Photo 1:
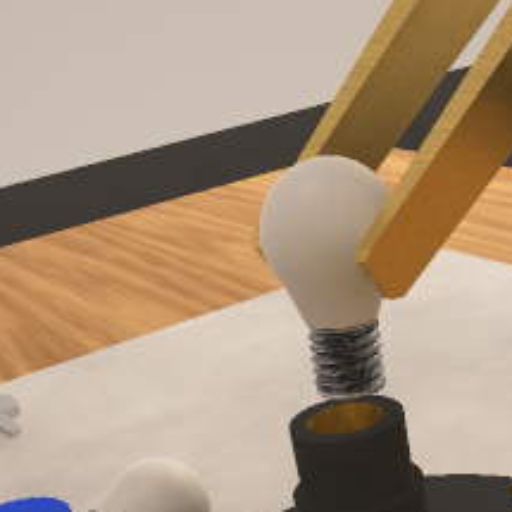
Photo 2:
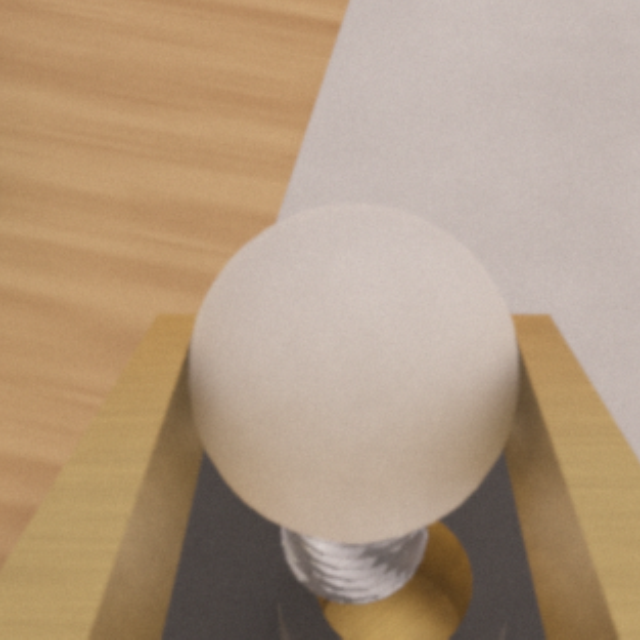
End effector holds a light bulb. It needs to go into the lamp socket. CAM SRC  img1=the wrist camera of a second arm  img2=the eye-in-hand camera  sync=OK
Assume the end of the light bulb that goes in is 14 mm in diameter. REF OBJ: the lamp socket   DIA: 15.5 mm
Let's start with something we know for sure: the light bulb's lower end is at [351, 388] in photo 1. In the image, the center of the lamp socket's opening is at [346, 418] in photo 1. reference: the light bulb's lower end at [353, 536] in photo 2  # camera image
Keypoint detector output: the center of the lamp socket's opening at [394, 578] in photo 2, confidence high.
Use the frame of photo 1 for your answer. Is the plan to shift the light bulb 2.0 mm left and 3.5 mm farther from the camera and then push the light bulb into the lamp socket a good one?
Not yet. Swing the light bulb's tail end 2° left, pivoting on its leading end. Then make that move, and guide it straight in.
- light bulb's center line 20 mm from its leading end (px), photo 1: [337, 285]
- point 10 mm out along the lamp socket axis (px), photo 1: [337, 370]
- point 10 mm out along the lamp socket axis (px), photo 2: [396, 530]
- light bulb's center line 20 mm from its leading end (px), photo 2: [353, 432]
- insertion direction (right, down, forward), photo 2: [0.00, 0.70, 0.72]
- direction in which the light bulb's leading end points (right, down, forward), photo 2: [0.00, 0.66, 0.75]
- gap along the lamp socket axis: 7.3 mm
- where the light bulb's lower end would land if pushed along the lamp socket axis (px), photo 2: [353, 571]
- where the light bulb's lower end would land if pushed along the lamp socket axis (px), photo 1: [357, 423]
